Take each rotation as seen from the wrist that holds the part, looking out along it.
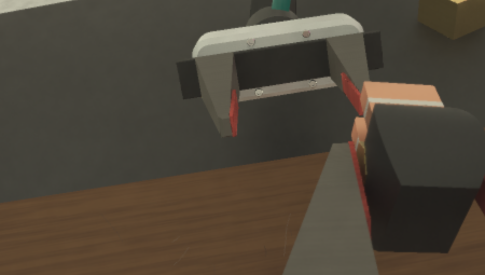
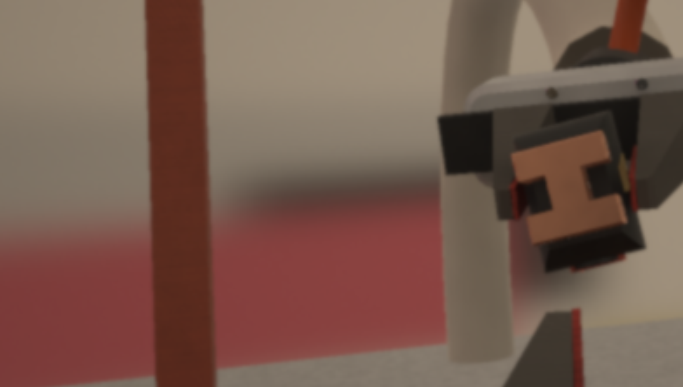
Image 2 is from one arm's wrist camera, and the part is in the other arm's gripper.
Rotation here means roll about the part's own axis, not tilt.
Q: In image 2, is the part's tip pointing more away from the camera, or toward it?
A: toward

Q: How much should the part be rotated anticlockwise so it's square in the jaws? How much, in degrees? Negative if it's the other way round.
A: 10
